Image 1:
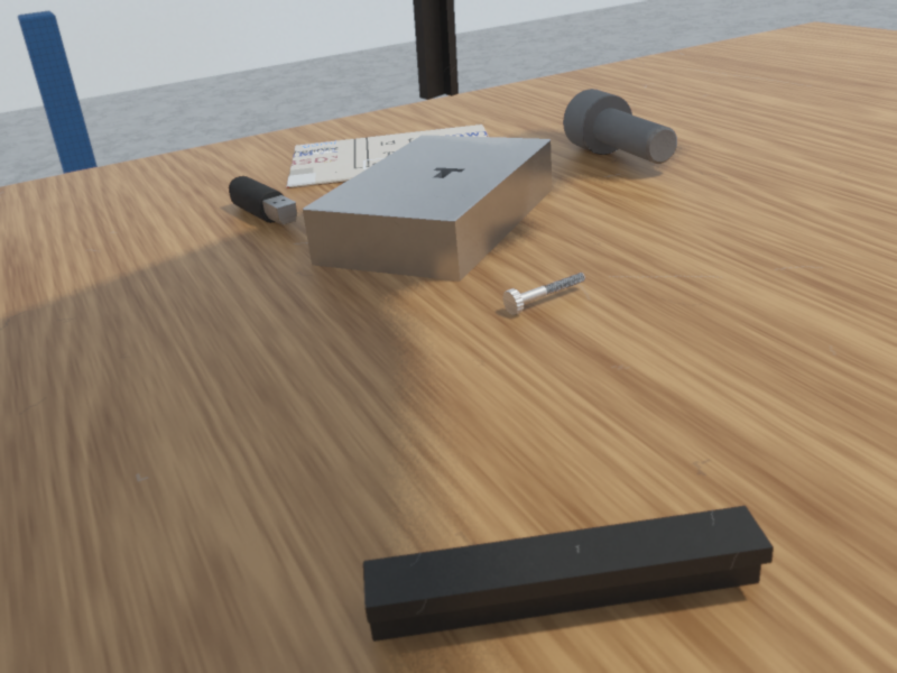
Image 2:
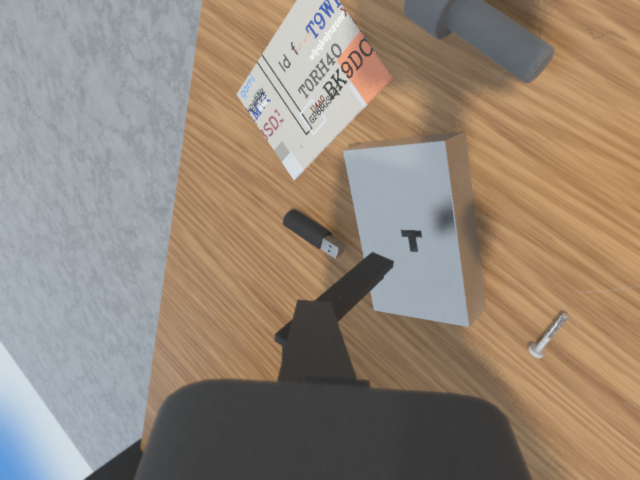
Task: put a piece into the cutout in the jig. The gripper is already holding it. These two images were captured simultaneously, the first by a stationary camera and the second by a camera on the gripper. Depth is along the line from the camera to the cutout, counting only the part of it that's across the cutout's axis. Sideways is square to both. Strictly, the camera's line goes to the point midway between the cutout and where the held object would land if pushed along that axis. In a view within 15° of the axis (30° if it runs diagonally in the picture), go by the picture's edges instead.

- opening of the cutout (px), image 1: (444, 173)
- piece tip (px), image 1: (435, 95)
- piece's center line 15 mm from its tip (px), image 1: (432, 49)
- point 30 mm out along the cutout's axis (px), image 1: (436, 85)
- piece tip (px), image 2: (381, 266)
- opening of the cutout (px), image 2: (412, 241)
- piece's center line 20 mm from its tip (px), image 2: (357, 288)
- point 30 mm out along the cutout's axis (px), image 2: (377, 266)
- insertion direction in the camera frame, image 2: [0.64, -0.36, 0.68]
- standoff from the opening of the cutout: 27.0 mm
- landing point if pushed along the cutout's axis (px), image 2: (413, 243)
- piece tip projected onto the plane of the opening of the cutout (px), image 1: (442, 174)
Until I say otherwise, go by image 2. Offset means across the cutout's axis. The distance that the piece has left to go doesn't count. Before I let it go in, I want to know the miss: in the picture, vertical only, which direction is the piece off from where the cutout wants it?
Down
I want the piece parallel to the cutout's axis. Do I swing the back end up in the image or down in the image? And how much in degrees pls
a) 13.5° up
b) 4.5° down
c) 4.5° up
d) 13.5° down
c
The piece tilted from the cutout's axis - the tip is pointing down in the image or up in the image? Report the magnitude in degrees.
4.5° up
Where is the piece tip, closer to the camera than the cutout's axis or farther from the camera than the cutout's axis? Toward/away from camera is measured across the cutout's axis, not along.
farther
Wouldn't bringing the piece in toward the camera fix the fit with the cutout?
Yes
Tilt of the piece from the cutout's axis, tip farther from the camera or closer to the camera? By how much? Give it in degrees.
1.2° farther
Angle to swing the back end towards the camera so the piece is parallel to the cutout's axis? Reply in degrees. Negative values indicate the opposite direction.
-1.2
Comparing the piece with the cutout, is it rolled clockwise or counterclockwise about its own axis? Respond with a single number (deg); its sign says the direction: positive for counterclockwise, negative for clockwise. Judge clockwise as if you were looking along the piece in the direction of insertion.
-21.6
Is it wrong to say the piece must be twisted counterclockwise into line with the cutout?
No
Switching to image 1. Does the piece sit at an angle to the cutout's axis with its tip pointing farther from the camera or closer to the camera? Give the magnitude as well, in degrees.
4.3° farther
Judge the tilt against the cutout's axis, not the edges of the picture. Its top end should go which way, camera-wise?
Away from the camera.
